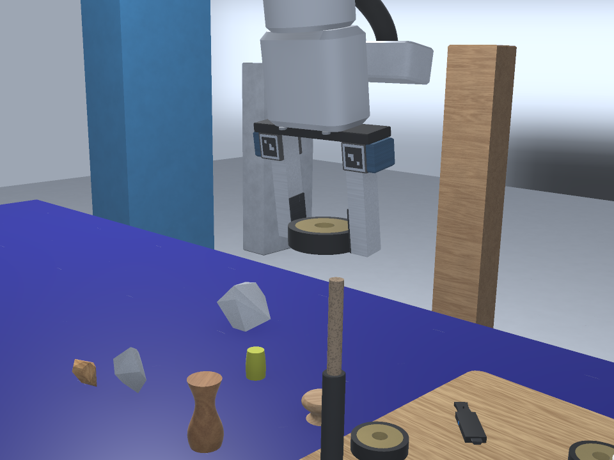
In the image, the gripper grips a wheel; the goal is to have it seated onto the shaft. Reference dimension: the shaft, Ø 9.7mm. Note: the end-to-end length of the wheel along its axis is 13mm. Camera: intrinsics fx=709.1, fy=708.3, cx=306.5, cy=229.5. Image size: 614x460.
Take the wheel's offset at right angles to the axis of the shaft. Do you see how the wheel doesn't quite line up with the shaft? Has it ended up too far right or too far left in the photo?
It's ended up too far left.
